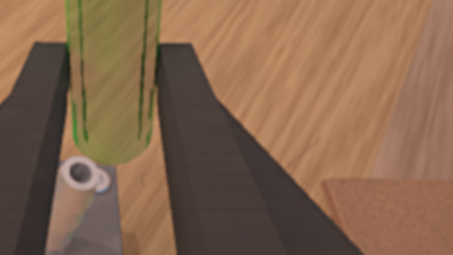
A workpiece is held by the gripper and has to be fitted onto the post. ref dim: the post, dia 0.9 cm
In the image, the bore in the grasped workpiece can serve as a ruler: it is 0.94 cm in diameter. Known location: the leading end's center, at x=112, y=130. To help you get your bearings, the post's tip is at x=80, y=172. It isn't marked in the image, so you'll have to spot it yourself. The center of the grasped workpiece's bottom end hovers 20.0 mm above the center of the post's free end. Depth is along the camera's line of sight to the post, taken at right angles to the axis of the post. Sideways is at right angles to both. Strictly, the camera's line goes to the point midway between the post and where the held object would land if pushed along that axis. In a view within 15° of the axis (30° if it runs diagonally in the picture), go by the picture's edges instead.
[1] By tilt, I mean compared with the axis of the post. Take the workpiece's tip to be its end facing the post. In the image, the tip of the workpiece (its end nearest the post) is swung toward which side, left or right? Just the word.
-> right

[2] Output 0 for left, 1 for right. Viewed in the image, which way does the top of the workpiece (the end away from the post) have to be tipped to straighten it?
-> 1

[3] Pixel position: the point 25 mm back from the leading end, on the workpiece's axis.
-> x=113, y=27

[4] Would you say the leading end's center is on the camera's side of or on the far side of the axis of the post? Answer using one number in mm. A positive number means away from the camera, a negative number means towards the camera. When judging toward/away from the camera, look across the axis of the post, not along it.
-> -3.9

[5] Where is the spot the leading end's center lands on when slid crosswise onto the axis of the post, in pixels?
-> x=112, y=110

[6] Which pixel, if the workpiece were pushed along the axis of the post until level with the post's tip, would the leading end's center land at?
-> x=79, y=192

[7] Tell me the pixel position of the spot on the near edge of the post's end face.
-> x=73, y=187

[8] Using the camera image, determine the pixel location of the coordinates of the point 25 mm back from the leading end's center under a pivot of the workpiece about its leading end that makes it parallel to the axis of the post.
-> x=164, y=31

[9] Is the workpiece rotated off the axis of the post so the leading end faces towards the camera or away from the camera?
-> Away

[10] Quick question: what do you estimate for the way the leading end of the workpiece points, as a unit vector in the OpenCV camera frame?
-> [-0.02, 0.71, 0.71]
